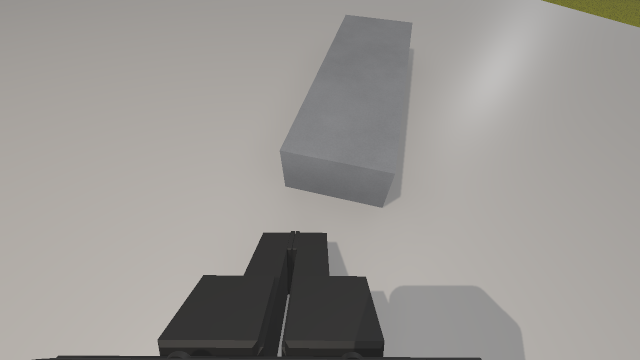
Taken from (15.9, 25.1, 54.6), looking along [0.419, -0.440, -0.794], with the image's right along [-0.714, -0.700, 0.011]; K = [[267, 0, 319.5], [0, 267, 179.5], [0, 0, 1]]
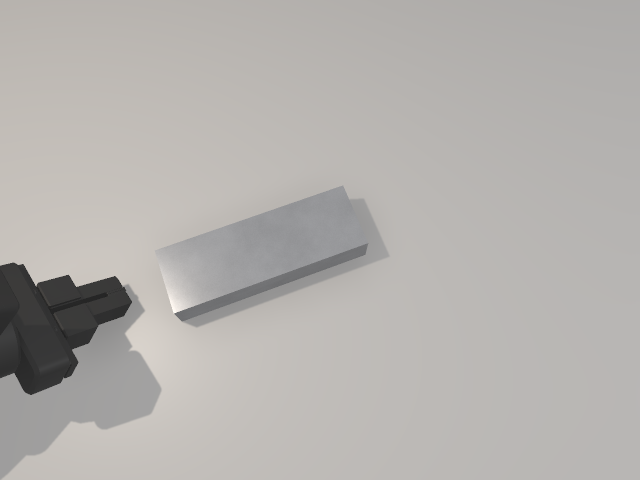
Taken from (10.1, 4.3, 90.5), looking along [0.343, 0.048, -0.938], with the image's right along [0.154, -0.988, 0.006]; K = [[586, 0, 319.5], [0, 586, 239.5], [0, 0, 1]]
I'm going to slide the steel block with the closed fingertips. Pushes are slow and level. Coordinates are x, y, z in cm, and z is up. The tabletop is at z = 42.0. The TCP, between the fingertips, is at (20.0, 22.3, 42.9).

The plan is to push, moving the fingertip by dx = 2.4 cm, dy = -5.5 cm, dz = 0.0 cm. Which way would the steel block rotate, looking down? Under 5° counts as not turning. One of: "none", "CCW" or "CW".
none
